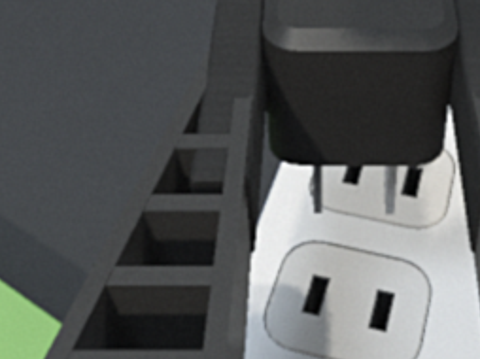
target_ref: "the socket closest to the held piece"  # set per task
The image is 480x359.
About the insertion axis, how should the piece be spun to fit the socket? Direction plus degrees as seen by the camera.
CW 15°

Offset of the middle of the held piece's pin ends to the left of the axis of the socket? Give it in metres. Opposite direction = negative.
-0.0004

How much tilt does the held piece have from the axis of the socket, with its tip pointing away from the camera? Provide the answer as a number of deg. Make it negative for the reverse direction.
-1

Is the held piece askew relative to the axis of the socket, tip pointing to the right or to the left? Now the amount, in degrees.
0°

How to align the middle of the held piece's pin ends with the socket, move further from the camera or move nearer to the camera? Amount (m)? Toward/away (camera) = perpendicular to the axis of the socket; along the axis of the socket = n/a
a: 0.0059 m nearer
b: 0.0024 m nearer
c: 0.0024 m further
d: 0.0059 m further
a
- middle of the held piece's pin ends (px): [353, 200]
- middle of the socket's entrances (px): [348, 302]
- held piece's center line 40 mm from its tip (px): [358, 30]
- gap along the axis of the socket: 0.0226 m
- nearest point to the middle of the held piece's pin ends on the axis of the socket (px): [350, 228]
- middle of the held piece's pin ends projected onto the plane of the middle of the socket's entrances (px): [351, 275]
